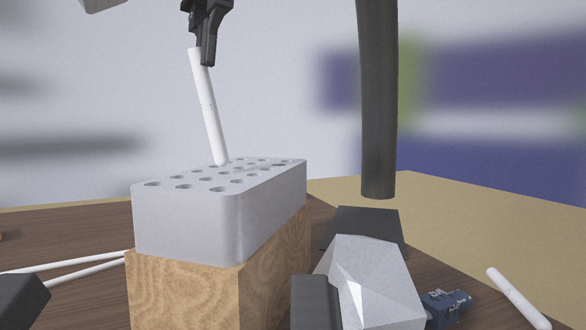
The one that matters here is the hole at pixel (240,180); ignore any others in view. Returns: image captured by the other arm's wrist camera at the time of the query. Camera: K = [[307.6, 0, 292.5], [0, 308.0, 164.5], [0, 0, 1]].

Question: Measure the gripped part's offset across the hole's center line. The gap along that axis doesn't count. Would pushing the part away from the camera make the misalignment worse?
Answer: Yes

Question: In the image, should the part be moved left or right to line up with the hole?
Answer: Right

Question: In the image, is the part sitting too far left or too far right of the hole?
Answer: Left

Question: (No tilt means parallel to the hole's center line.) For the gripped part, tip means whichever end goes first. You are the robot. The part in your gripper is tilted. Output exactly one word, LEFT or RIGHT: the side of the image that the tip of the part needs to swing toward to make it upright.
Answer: LEFT

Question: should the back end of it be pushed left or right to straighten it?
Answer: right

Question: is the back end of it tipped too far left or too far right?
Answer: left
